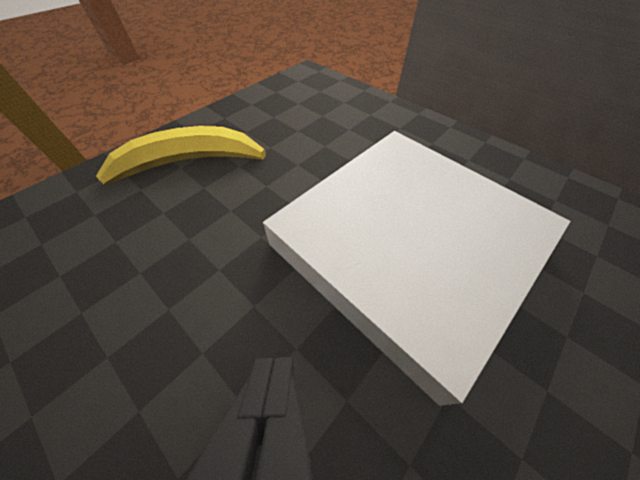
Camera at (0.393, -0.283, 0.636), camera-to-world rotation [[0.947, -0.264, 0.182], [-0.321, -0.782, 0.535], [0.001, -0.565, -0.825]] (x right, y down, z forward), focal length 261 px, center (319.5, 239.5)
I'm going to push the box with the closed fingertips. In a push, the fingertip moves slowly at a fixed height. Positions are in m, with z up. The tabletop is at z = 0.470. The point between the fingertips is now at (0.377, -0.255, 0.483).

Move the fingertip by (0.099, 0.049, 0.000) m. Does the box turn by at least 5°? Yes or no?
No

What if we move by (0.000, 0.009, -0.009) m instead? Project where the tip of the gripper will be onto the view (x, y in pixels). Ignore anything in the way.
(273, 356)
